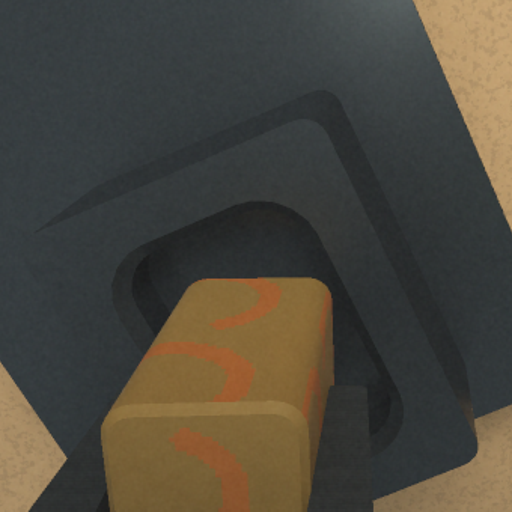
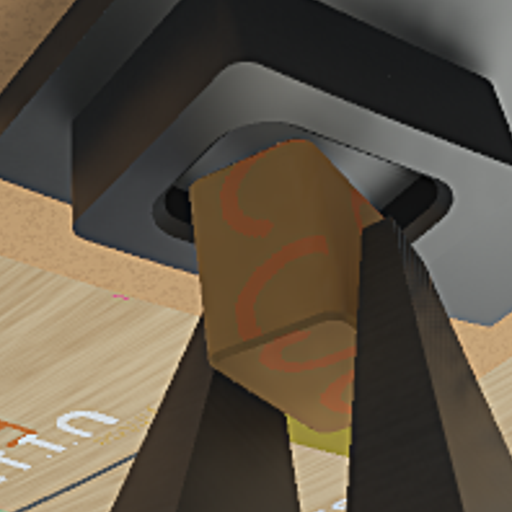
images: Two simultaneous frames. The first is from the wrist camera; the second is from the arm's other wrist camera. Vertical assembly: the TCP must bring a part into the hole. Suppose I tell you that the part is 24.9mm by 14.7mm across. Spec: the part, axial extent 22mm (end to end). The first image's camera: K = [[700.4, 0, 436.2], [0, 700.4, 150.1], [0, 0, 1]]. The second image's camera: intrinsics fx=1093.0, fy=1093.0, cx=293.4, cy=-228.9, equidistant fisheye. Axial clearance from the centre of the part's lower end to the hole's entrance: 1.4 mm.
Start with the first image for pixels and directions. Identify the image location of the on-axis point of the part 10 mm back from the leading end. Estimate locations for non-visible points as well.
[244, 447]

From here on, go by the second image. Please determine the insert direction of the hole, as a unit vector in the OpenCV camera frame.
[-0.15, -0.50, 0.85]

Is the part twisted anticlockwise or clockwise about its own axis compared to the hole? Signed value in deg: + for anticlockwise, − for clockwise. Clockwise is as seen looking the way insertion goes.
-24

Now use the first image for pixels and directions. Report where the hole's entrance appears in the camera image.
[263, 356]

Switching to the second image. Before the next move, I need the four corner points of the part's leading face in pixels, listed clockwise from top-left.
[188, 182], [300, 133], [394, 233], [293, 275]

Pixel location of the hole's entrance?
[307, 210]

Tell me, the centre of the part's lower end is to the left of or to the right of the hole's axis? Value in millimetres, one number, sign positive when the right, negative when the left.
-1.1

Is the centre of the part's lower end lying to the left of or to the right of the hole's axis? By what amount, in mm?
1.1 mm left

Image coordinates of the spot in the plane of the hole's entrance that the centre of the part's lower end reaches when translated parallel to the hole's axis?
[294, 201]

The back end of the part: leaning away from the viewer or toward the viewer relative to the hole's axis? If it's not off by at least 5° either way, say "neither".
neither

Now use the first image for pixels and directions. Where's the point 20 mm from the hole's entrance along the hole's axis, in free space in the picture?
[214, 496]

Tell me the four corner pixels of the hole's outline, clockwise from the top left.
[108, 274], [283, 199], [404, 431], [244, 495]

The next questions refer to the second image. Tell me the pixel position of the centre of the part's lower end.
[296, 210]

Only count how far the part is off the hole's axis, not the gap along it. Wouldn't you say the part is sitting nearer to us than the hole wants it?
Yes

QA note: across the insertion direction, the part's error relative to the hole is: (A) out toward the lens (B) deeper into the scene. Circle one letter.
A

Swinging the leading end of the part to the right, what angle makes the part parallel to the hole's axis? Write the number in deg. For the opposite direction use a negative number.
0

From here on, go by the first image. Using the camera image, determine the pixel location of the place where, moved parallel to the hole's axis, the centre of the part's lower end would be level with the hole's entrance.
[266, 377]

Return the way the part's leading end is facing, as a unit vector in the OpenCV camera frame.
[-0.06, -0.25, 0.97]

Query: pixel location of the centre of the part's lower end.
[264, 384]

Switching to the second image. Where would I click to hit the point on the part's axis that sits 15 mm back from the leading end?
[318, 325]

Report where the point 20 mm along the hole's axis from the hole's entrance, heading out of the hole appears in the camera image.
[338, 361]
